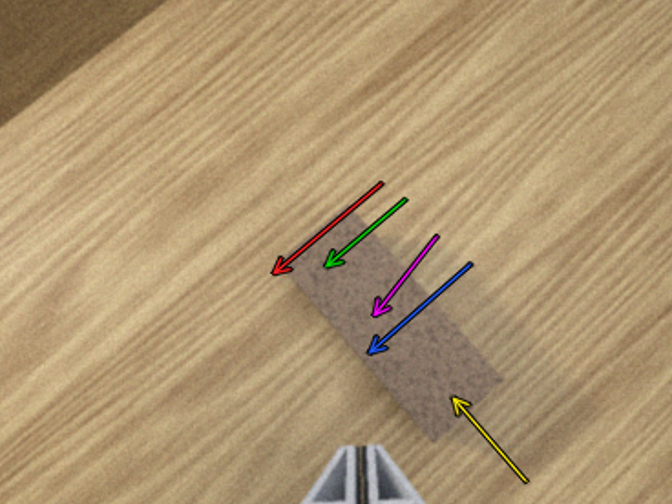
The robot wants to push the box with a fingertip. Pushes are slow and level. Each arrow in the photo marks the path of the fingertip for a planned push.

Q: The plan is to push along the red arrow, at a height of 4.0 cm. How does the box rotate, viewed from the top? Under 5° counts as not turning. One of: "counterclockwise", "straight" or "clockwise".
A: counterclockwise
